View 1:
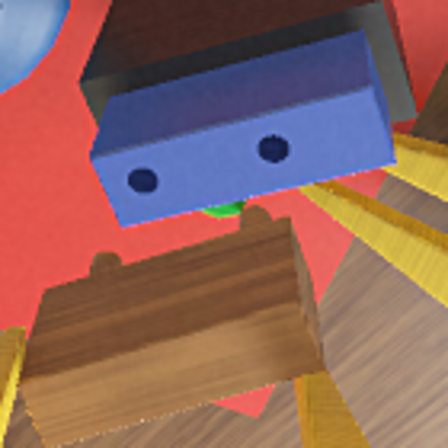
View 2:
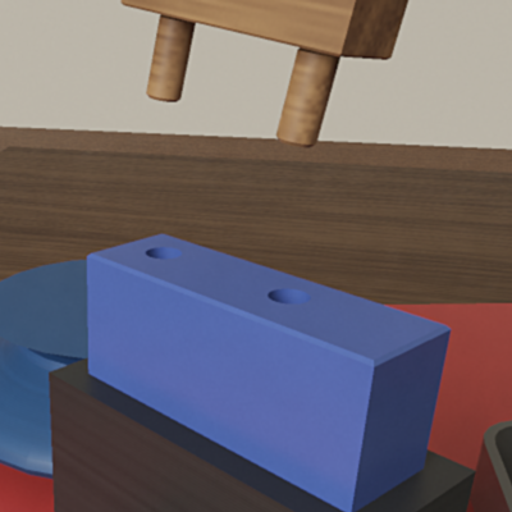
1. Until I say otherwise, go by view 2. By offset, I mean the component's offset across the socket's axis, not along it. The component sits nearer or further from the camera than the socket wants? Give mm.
Further, 3 mm.
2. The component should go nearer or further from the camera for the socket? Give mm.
Nearer, 3 mm.
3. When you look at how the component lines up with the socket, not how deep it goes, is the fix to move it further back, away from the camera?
No
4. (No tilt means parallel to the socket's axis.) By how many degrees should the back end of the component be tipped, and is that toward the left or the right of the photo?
9.4°, toward the left.
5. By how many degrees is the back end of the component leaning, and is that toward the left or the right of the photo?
9.4°, toward the right.
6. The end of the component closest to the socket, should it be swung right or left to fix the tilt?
It should be swung right.
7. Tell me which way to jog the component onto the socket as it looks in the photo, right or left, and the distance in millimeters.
Right, 1 millimeter
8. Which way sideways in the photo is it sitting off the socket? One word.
left
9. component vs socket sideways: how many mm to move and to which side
1 mm, right
